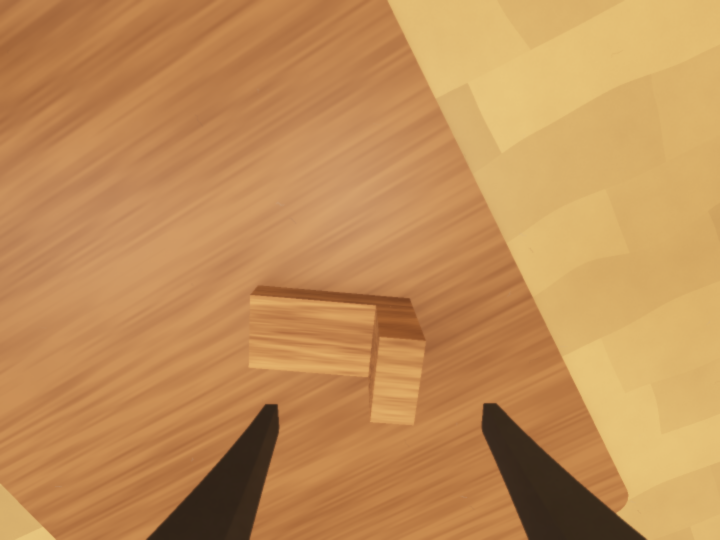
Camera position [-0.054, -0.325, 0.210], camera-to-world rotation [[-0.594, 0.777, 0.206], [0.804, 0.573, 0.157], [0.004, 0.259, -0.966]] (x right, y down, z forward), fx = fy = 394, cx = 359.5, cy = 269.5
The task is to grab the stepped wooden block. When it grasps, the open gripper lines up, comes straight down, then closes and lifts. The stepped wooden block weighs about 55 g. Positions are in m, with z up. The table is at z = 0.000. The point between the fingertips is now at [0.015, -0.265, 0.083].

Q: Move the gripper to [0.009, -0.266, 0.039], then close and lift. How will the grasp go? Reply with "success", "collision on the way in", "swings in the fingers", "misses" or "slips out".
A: success

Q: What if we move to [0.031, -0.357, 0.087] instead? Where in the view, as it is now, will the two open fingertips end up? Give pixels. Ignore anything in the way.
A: [17, 317] and [245, 316]

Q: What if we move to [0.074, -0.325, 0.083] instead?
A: [60, 443] and [260, 442]

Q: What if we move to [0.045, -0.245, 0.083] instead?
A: [277, 496] and [468, 494]

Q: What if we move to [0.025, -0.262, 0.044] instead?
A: [287, 383] and [447, 382]

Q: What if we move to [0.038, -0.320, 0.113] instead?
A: [54, 441] and [317, 439]

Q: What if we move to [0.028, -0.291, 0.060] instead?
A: [220, 375] and [399, 374]

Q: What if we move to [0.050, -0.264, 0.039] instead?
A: [258, 413] and [410, 412]

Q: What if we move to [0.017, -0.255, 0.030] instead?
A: [312, 365] and [462, 364]
